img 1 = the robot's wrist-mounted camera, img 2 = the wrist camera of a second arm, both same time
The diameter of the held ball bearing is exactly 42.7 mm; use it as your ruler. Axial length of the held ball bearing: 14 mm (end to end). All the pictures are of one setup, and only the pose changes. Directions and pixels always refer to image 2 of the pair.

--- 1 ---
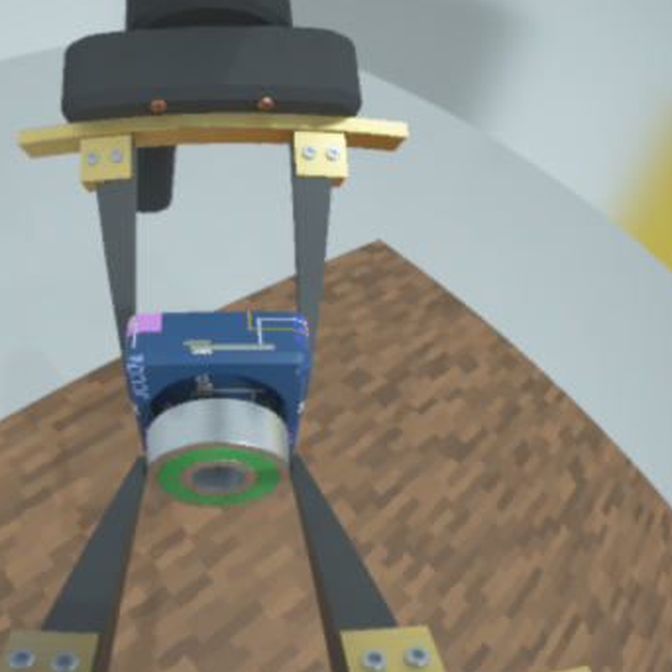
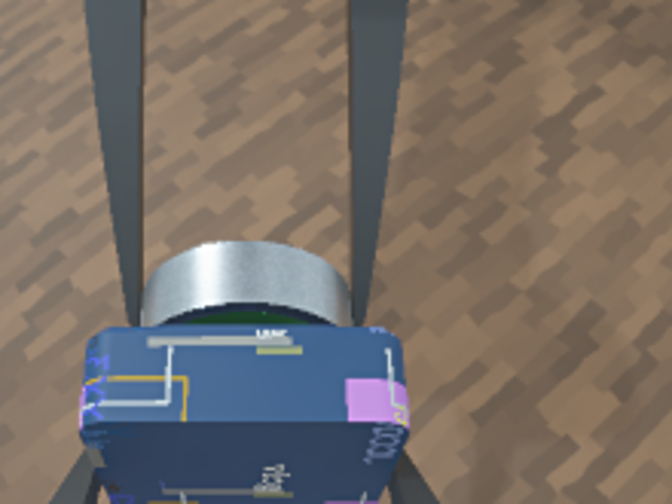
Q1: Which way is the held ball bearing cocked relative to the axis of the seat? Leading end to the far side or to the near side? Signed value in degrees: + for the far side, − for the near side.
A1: 0.0
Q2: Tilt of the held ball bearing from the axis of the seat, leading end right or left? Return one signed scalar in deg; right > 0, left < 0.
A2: 0.0
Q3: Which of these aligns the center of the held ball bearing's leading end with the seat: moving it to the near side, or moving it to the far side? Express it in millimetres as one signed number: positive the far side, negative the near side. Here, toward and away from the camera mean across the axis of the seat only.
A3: 0.0
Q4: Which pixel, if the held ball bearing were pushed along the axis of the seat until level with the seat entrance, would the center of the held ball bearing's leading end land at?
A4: (246, 395)
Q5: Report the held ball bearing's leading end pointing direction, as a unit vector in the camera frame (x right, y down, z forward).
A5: [0.00, 0.92, -0.38]

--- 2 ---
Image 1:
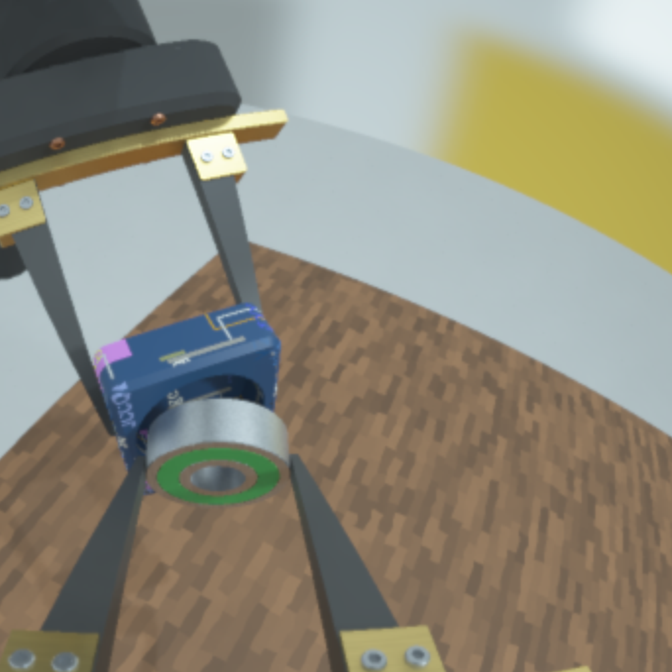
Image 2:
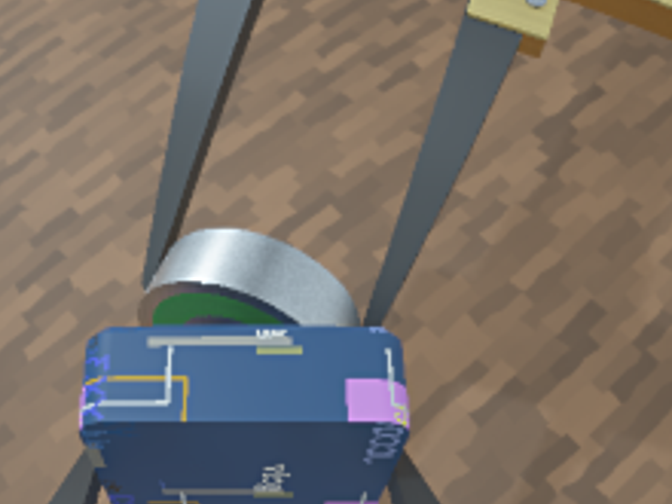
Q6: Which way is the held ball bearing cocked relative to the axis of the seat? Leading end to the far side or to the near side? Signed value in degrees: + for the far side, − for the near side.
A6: -3.2
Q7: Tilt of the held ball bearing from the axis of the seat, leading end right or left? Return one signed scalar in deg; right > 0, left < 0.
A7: -21.8
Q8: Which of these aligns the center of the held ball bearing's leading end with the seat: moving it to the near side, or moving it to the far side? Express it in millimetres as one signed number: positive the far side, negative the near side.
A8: 2.0
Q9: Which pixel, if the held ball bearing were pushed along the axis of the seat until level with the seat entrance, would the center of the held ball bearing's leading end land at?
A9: (235, 391)
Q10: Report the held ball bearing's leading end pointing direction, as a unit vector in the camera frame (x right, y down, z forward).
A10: [-0.37, 0.83, -0.41]

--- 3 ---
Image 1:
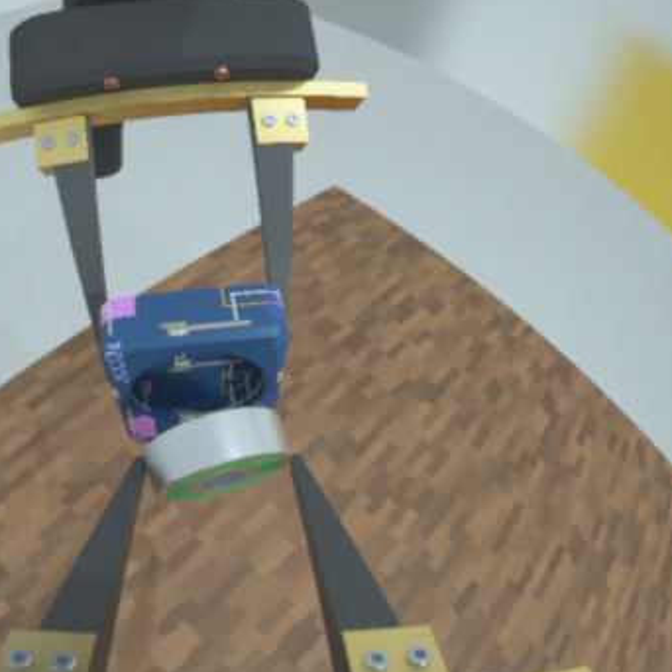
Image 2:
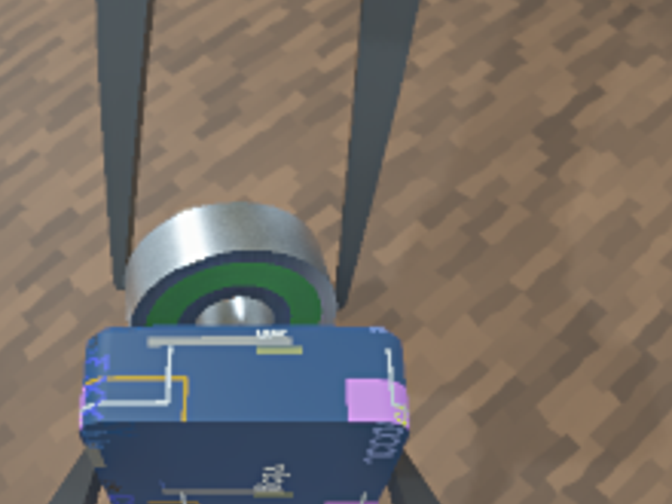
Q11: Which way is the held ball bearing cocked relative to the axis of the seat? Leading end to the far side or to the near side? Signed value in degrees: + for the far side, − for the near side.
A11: -8.6
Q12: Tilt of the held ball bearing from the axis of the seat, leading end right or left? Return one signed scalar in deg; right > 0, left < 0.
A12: 9.4
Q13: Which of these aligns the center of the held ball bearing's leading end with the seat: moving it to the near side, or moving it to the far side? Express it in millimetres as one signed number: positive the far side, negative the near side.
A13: 0.0
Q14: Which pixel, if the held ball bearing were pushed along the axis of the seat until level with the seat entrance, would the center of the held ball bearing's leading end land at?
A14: (233, 395)
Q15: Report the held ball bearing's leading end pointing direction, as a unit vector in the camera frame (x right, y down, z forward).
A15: [0.16, 0.84, -0.51]

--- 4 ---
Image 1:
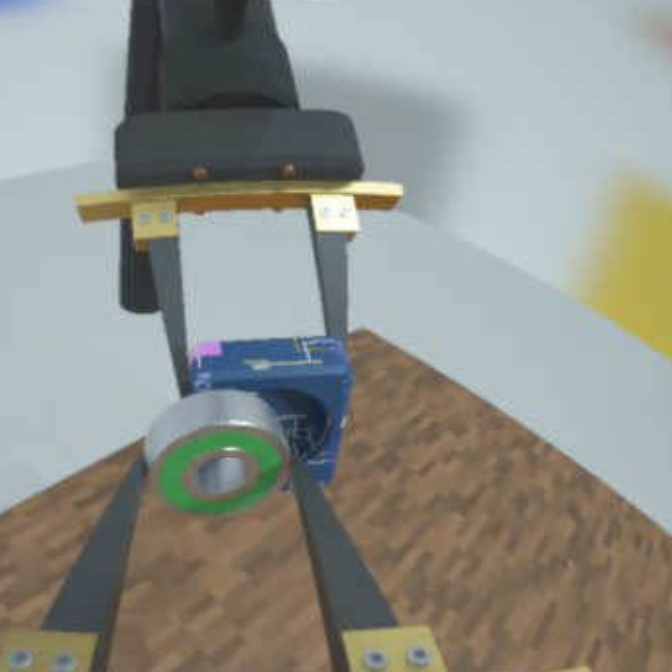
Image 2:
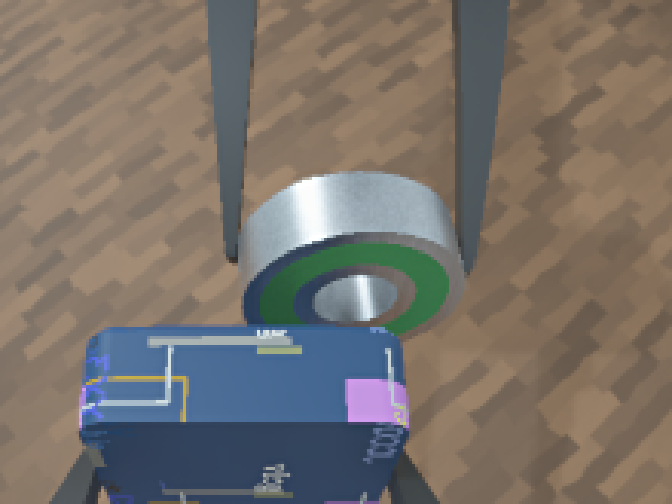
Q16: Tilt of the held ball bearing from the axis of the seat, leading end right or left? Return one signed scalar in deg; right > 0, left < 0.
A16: 4.2
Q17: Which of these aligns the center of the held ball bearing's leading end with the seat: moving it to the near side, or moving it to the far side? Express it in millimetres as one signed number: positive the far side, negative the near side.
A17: 11.7
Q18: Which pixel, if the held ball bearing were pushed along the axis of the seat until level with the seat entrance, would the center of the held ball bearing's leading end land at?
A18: (359, 363)
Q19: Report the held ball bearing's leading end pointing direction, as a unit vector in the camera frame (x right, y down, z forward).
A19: [0.07, 0.92, -0.38]

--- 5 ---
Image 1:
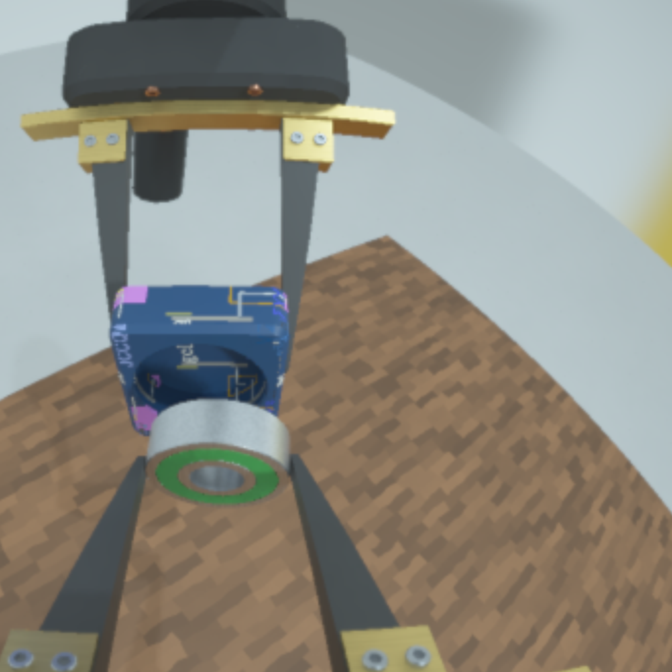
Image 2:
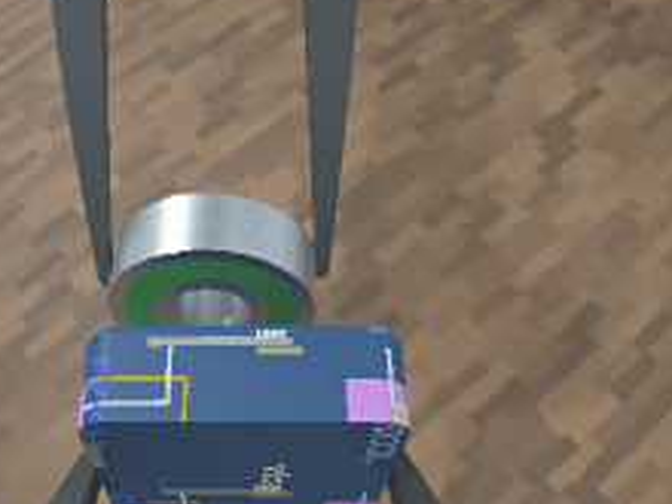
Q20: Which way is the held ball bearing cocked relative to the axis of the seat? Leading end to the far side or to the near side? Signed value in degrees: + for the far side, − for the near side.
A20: -0.4
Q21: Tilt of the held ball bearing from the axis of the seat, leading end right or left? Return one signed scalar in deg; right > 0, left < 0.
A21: -2.4
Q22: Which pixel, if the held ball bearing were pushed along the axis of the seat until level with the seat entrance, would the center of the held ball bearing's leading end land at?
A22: (209, 395)
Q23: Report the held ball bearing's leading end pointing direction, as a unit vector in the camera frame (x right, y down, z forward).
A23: [-0.04, 0.92, -0.39]

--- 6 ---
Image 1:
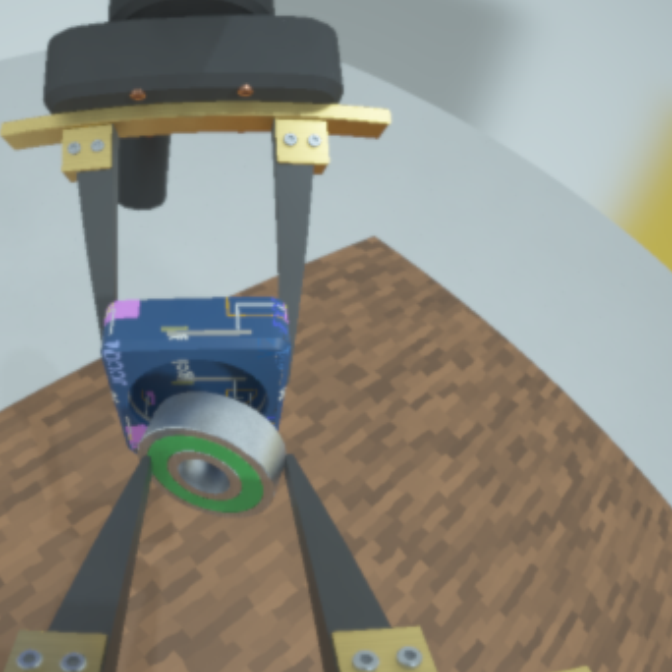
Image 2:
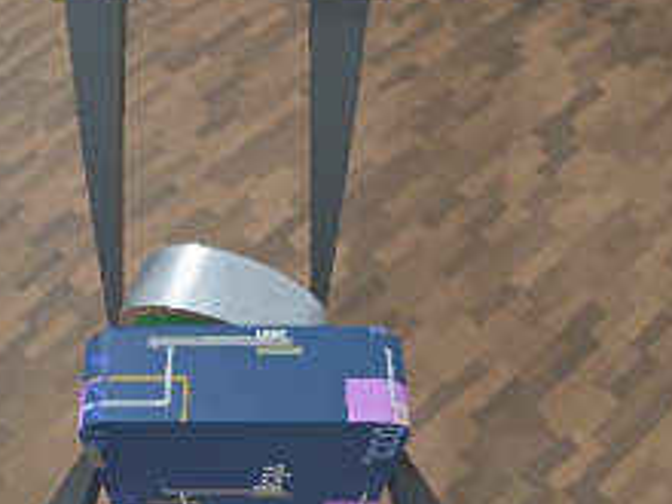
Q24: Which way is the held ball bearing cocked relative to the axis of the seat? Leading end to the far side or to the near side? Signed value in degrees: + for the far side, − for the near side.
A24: 7.4
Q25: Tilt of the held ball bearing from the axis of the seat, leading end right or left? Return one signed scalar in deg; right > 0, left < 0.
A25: -19.1
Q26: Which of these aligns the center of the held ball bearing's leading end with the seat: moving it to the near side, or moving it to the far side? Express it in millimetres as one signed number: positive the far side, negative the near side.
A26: -4.6
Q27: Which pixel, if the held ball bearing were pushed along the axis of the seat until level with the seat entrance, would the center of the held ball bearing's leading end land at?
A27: (213, 405)
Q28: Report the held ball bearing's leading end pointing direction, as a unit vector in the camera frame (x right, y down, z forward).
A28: [-0.33, 0.91, -0.25]
